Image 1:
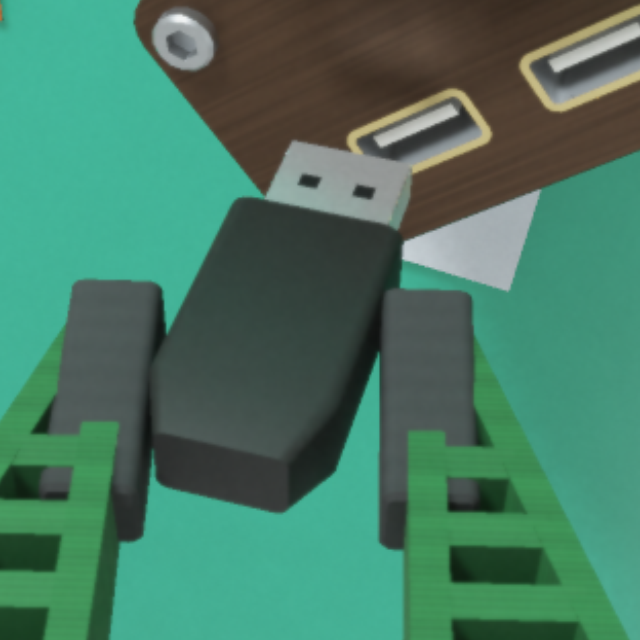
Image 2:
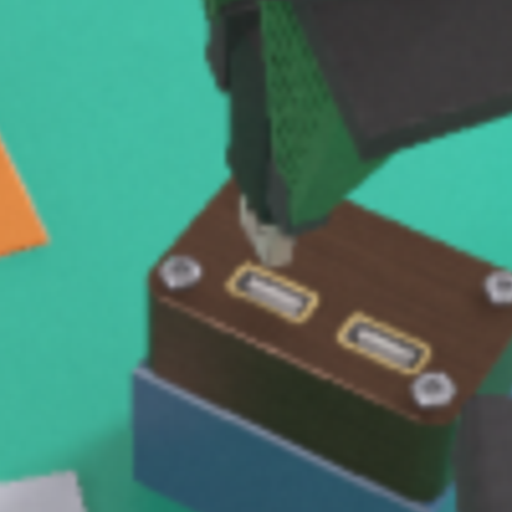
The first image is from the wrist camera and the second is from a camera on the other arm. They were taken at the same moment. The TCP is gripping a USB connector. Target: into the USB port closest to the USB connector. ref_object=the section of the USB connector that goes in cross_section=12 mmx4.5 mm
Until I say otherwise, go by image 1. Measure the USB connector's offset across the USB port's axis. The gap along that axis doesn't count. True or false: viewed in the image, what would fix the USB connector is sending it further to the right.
True

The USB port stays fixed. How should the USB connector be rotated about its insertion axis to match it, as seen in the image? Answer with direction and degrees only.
counterclockwise 38 degrees
